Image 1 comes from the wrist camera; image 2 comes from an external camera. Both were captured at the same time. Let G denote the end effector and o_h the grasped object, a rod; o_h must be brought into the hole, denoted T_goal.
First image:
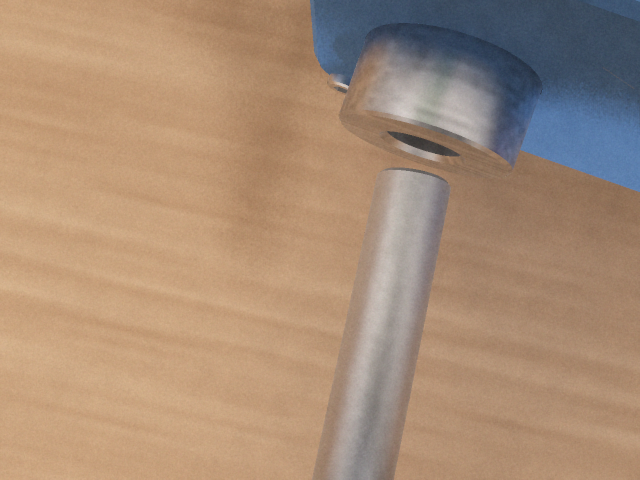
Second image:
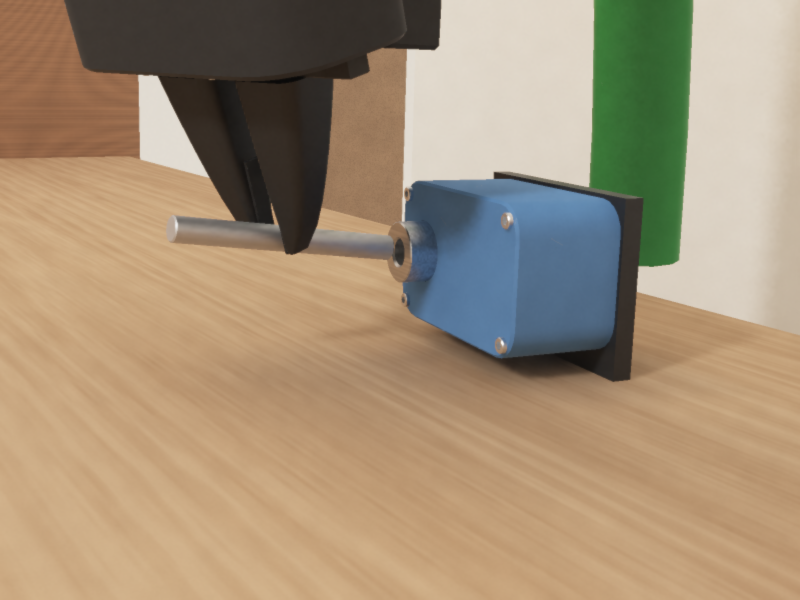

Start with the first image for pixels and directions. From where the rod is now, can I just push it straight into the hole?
No. Tilt the rod's rear end 8° left and 7° away from the camera, pivoting on its tip. Move the rod 1.8 mm away from the camera. Then slide it straight in.
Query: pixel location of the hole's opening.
(421, 148)
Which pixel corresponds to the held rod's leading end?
(414, 178)
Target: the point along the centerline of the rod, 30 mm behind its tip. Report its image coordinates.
(362, 431)
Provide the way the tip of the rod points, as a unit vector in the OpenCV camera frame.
[0.22, -0.97, 0.12]
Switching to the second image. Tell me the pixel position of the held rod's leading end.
(388, 247)
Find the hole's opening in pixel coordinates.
(398, 252)
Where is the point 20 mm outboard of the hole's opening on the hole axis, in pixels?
(346, 254)
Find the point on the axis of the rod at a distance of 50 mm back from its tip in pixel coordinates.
(262, 236)
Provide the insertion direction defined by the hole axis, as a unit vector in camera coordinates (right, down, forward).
[0.91, -0.06, 0.42]
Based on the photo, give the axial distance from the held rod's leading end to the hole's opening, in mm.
4.0 mm
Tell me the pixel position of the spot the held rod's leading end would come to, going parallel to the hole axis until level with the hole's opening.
(398, 247)
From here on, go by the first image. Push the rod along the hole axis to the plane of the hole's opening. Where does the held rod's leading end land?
(425, 146)
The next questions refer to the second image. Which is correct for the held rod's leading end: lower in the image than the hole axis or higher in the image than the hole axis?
Higher
